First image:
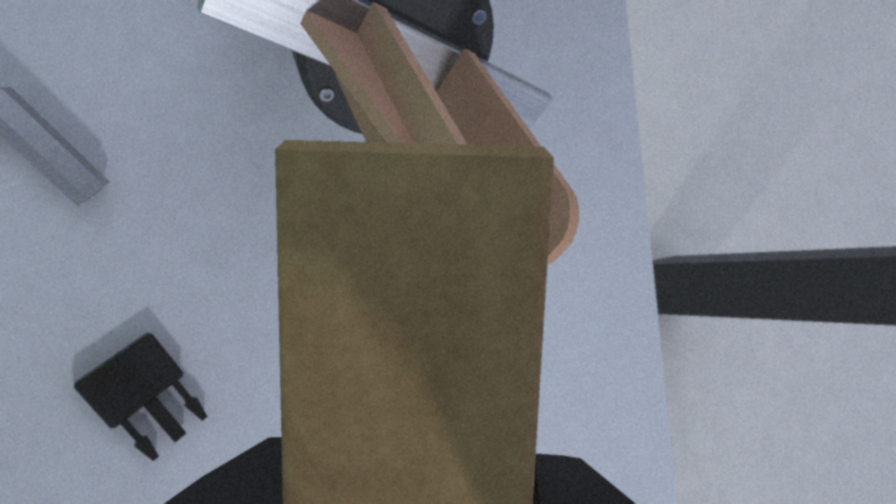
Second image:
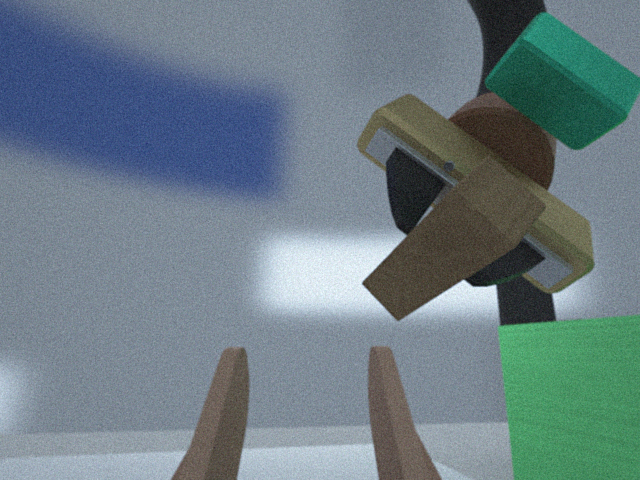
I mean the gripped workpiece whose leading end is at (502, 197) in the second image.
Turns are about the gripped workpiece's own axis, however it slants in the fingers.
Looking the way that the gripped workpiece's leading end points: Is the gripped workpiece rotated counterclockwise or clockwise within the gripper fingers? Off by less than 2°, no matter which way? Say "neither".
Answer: counterclockwise
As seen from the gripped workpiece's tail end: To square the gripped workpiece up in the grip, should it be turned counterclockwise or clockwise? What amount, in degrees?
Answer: clockwise, 7°
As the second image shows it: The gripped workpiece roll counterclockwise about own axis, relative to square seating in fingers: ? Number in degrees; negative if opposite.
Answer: -7
